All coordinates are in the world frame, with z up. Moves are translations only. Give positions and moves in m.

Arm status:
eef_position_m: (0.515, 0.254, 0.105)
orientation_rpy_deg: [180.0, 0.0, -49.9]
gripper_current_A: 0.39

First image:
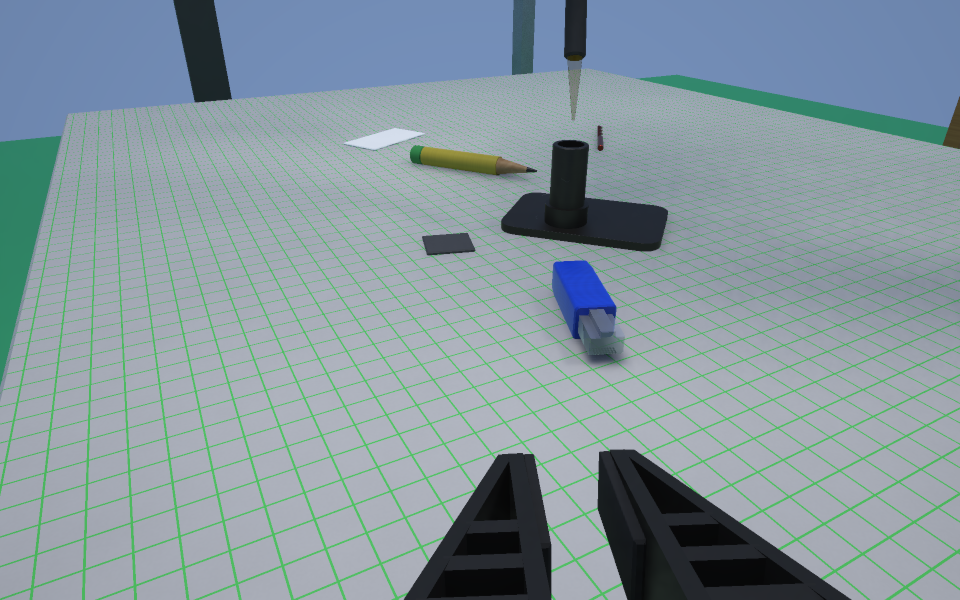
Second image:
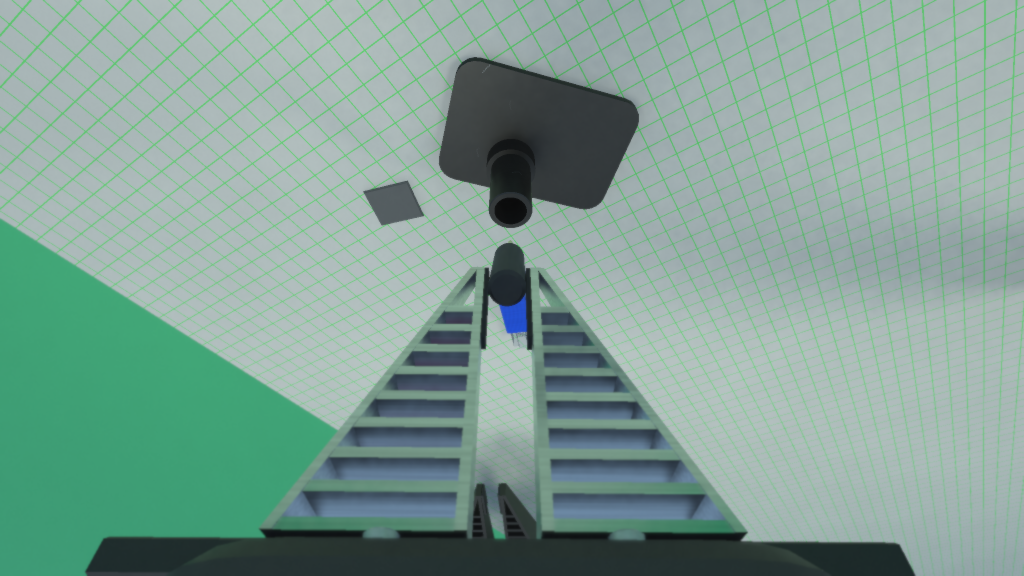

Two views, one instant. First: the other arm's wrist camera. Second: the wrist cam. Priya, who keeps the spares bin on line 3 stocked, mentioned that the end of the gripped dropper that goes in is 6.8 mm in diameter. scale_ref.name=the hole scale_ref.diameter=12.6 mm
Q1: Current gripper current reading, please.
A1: 0.39 A
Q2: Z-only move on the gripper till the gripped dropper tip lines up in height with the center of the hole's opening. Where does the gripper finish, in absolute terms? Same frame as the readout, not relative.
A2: (0.515, 0.254, 0.093)
